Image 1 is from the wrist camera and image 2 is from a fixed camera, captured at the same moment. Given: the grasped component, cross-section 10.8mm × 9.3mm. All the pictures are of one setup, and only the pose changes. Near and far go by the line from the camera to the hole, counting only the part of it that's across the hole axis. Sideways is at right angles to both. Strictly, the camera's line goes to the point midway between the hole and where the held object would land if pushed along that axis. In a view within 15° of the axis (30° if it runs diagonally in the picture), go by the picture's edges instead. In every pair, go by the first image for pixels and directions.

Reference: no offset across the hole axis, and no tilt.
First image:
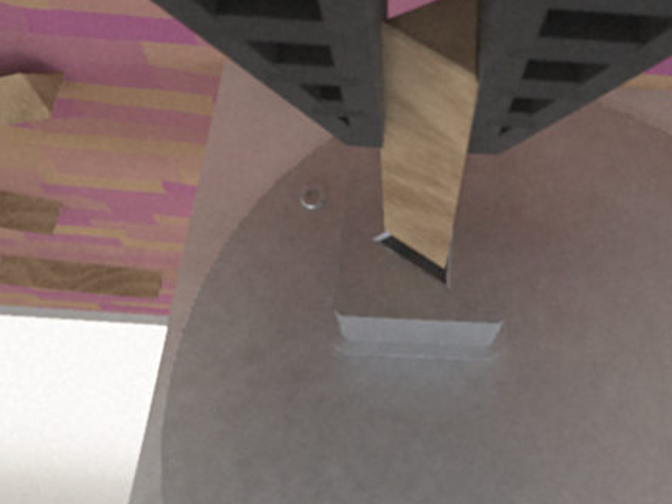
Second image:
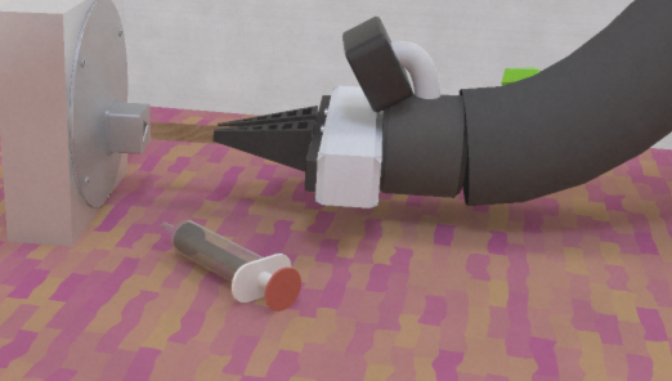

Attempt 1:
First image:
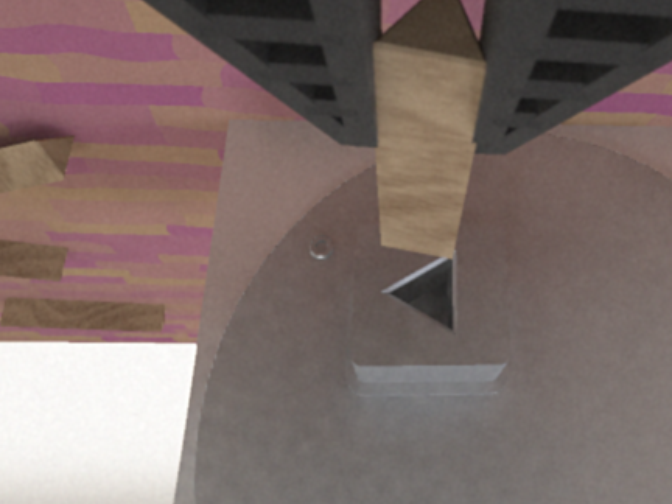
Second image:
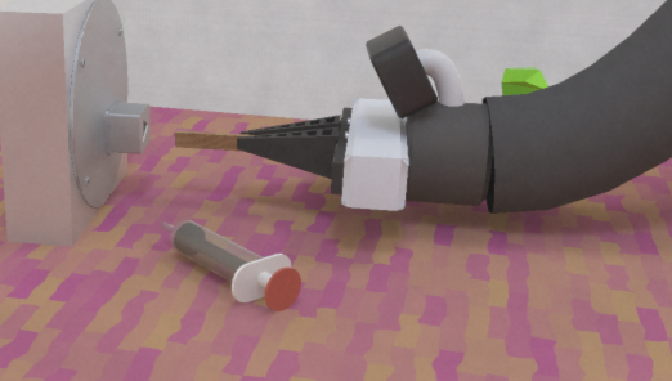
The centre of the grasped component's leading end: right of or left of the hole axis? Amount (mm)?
2.7 mm left
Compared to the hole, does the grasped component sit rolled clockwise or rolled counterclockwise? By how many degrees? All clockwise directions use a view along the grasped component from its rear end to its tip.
19° counterclockwise
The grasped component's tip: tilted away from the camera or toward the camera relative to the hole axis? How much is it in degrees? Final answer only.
0°

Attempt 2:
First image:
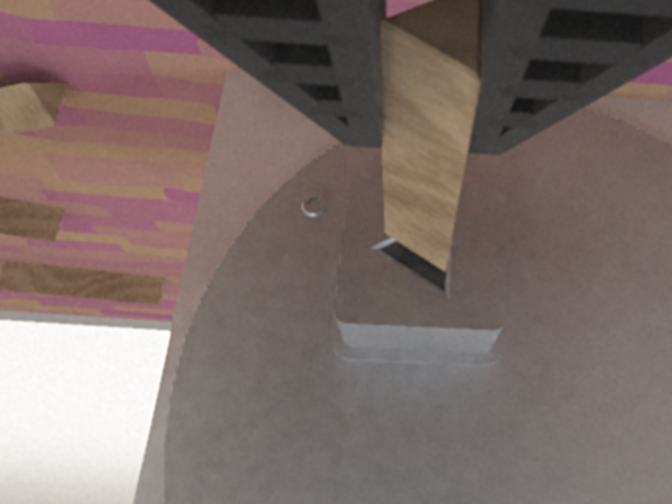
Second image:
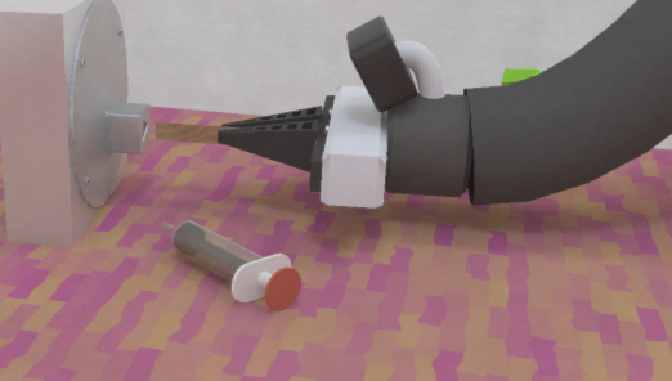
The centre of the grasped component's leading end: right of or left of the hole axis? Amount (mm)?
0.1 mm right
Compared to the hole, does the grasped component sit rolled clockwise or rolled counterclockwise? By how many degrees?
0°
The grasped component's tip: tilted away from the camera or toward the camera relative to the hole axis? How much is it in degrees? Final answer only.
0°

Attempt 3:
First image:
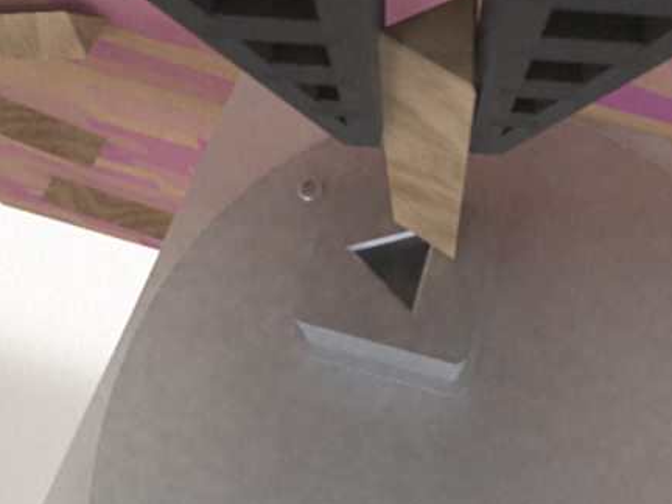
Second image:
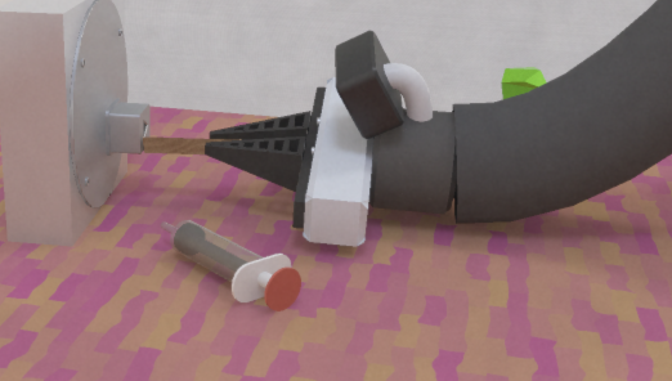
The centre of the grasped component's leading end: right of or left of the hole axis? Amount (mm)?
5.1 mm right
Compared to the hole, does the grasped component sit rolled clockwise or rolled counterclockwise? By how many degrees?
12° counterclockwise
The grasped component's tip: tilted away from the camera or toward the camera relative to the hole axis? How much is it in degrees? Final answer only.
1° away

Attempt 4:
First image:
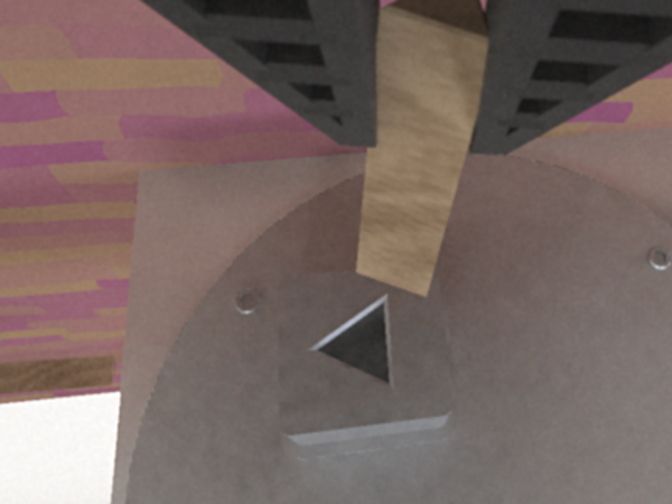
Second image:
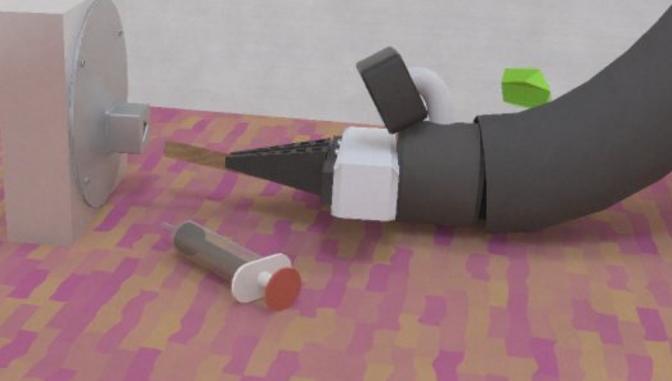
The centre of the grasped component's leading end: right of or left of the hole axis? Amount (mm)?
5.1 mm right
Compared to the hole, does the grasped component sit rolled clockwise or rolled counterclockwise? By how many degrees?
5° counterclockwise
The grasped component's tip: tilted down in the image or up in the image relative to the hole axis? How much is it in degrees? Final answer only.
8° down

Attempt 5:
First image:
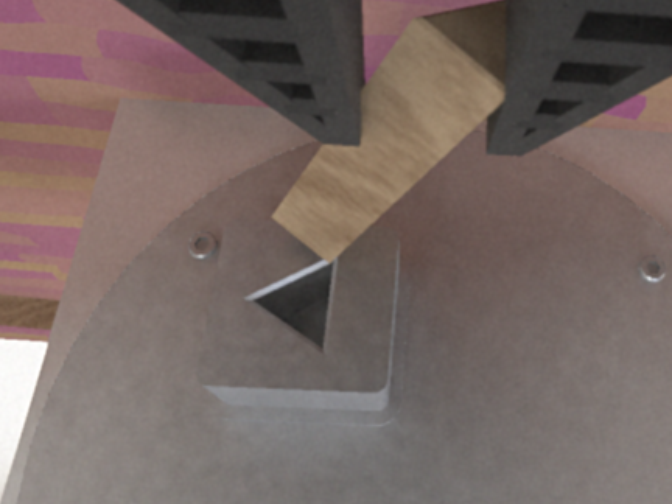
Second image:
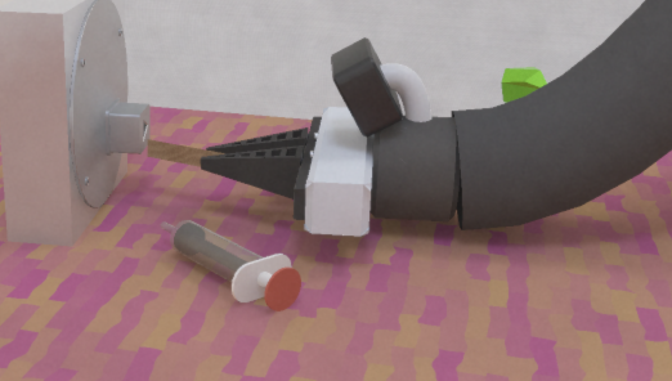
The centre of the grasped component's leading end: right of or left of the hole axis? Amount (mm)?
4.7 mm right
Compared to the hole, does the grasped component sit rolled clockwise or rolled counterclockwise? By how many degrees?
0°
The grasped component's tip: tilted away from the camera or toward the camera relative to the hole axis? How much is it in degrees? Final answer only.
9° away
